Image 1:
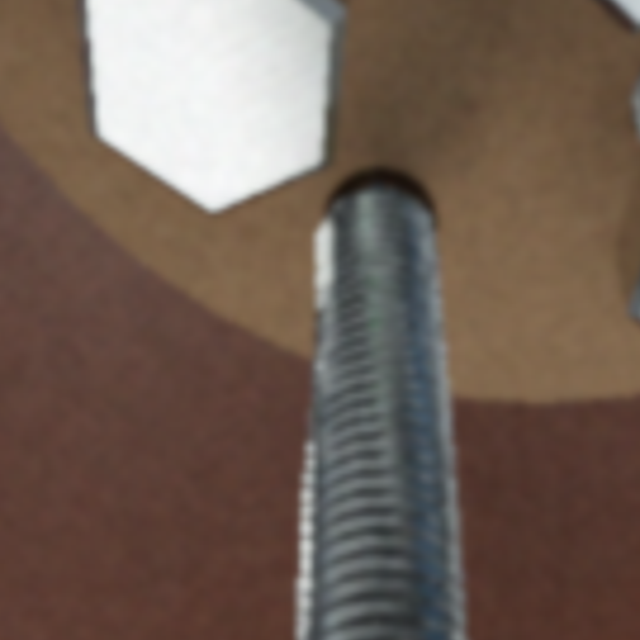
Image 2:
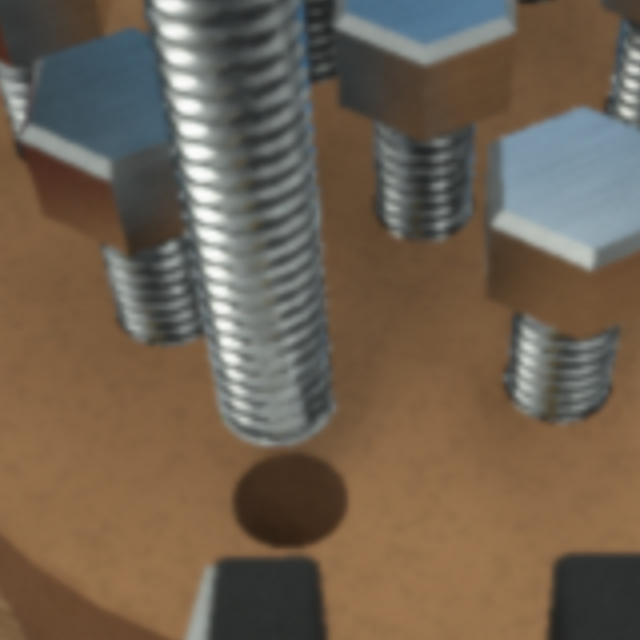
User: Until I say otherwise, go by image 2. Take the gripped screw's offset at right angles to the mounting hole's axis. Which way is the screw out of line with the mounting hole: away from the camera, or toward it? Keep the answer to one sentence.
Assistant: It is out of line away from the camera.

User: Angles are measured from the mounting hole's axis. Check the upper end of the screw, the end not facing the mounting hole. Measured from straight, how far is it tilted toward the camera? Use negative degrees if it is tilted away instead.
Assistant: -3°
